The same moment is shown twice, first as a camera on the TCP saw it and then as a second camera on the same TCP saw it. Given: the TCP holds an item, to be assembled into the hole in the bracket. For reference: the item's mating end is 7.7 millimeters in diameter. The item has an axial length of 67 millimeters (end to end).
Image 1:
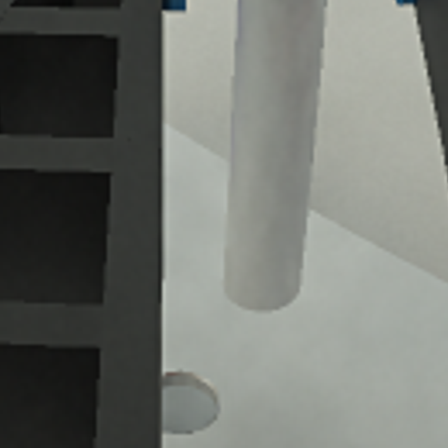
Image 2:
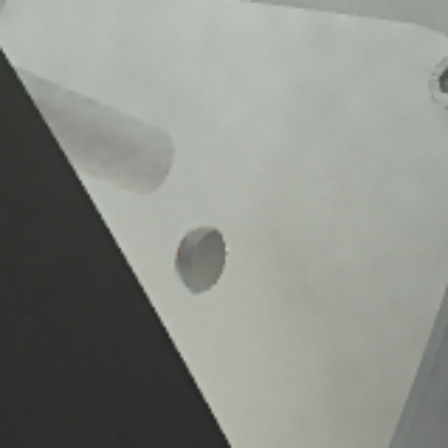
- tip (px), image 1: [261, 284]
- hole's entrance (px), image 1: [179, 402]
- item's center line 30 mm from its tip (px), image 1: [277, 63]
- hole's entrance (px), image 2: [200, 258]
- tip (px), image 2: [149, 161]
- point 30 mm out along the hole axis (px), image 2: [3, 212]
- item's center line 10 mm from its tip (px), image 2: [81, 134]
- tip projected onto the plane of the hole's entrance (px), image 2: [237, 187]
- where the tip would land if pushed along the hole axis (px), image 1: [256, 362]
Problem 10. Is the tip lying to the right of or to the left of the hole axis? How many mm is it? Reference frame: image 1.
right, 7.8 mm
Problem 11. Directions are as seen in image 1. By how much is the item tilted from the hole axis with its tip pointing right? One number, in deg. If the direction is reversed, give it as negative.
-1
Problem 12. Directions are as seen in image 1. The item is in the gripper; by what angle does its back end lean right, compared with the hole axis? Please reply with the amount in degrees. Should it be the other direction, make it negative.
+1
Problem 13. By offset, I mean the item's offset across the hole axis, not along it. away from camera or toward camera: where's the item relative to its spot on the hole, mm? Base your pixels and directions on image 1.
away from camera, 5.8 mm
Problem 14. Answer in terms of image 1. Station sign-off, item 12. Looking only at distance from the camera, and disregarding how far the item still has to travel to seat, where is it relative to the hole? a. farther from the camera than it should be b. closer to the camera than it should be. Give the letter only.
a
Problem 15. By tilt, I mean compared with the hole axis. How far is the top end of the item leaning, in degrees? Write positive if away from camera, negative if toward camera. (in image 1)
+5°
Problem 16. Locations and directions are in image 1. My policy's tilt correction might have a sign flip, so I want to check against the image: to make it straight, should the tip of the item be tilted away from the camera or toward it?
The tip should be tilted away from the camera.
